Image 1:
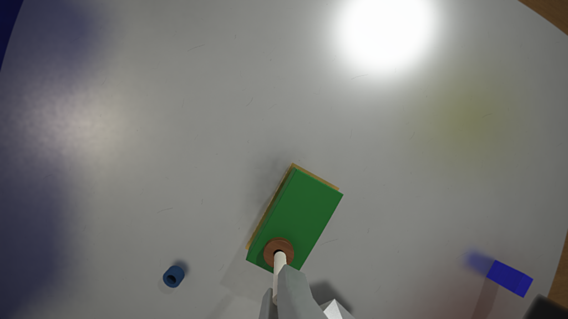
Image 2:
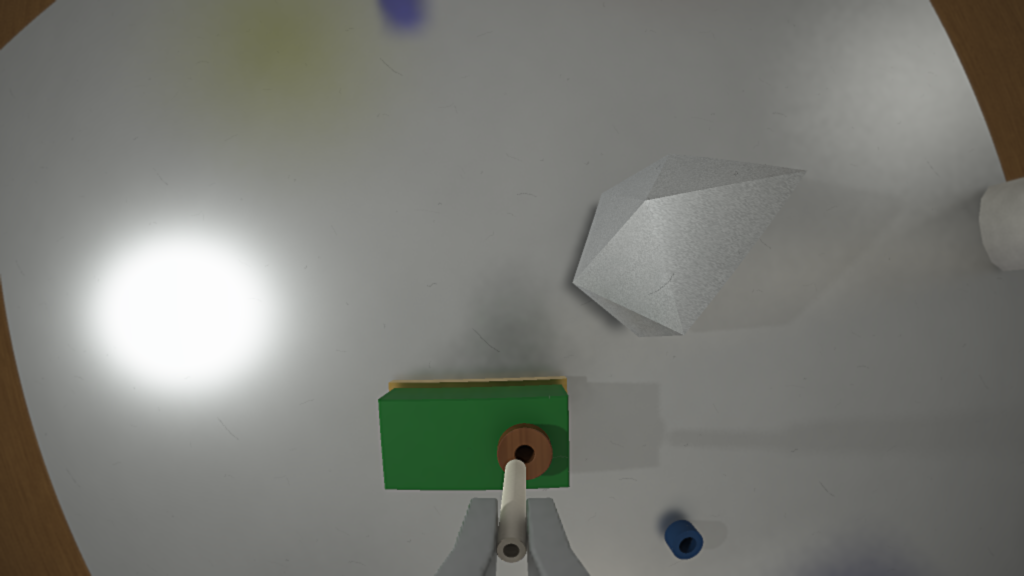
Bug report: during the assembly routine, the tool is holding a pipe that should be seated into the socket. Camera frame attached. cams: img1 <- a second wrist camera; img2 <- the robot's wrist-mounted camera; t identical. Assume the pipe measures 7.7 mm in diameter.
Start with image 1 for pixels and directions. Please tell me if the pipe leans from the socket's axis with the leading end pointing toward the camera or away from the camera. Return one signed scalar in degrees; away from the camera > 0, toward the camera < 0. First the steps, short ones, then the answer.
If it were straight, the pipe would be seen about 20° from end-on
It's seen about 19° from end-on
Its back end leans 20 - 19 = 1° toward the camera, so its leading end points away from the camera
Answer: +1
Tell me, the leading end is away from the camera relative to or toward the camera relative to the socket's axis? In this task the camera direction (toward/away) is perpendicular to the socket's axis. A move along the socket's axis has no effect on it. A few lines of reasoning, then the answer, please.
Image 1: leading end at (280, 256), socket at (278, 254)
Image 2: leading end at (515, 469), socket at (524, 454)
Let g be the gap along the axis, d the offset away from image 1's camera, and s the offset to the right in image 1
s ≈ 0.9 mm
In image 1 it looks 1.5 mm out along the axis: 0.34 g + 0.94 d - 0.01 s = 1.5
In image 2 it looks 5.2 mm out along the axis: 0.29 g - 0.44 d - 0.85 s = 5.2
Solving: g = 14.9 mm, d = -3.8 mm
Answer: Toward
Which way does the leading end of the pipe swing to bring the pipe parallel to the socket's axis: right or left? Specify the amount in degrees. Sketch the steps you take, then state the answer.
Leading end at (280, 256)
20 mm back along its center line: (280, 267)
If it were straight, that would be at (280, 268)
The difference has a component of 0.3 px left
At about 1.67 px/mm, that's 0.3 / 1.67 = 0.2 mm
Its back end leans asin(0.2 / 20) = 1° that way, so its leading end points right
Answer: 1° left
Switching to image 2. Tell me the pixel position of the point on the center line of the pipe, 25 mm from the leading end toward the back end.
(514, 494)
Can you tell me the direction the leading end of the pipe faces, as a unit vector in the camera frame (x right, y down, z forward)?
[0.02, 0.01, 1.00]
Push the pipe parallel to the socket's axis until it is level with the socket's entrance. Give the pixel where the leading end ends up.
(515, 457)
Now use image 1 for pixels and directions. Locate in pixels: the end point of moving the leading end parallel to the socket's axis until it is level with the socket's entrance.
(279, 249)
